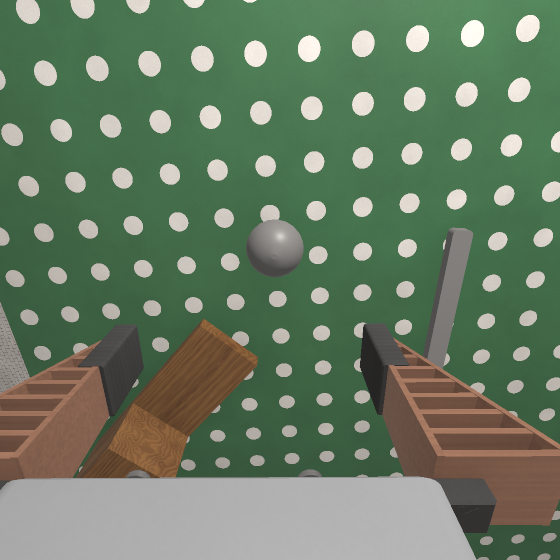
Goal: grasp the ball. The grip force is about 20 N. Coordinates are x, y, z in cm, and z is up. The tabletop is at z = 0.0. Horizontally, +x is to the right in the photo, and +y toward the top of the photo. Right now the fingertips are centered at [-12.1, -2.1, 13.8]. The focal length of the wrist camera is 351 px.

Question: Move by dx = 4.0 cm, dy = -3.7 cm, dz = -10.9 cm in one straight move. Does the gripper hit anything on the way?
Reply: No

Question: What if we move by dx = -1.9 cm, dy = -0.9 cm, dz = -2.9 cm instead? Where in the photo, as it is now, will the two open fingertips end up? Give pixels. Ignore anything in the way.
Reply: [126, 331] and [307, 330]

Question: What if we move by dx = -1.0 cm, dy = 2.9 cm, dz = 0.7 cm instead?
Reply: [91, 283] and [343, 281]

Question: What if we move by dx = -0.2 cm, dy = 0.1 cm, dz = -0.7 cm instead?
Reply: [143, 335] and [354, 334]

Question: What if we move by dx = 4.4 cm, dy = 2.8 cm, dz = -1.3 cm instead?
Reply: [255, 268] and [471, 267]

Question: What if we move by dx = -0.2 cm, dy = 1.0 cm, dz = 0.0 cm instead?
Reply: [131, 323] and [357, 322]

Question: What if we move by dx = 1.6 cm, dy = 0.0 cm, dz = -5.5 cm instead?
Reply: [208, 291] and [367, 291]

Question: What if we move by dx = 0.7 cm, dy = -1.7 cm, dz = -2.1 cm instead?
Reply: [177, 355] and [363, 354]

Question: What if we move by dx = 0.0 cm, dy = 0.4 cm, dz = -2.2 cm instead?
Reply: [157, 312] and [350, 311]
